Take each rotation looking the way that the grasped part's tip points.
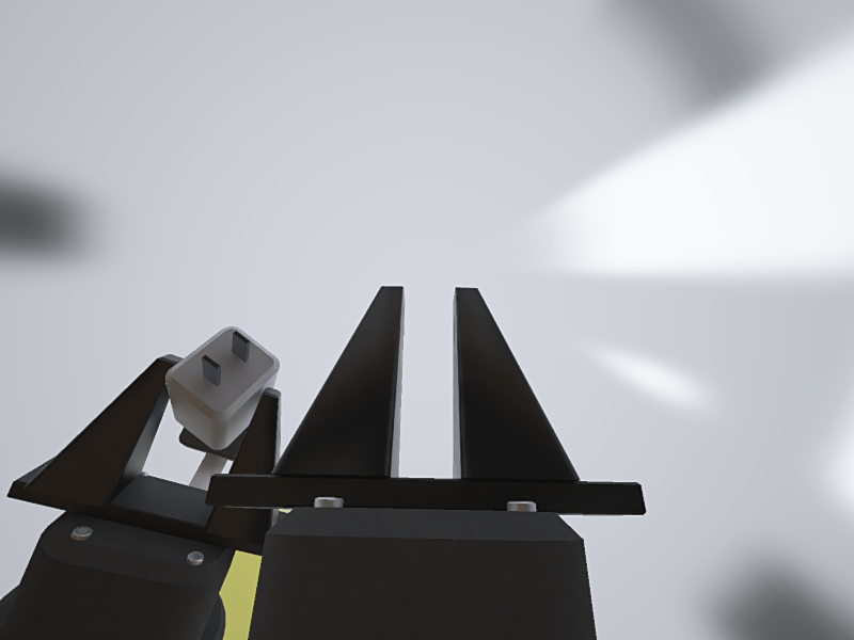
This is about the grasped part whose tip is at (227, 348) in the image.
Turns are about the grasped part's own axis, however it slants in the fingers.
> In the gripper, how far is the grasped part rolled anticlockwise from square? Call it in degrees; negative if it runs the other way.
21

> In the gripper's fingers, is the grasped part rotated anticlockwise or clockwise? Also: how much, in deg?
21° anticlockwise
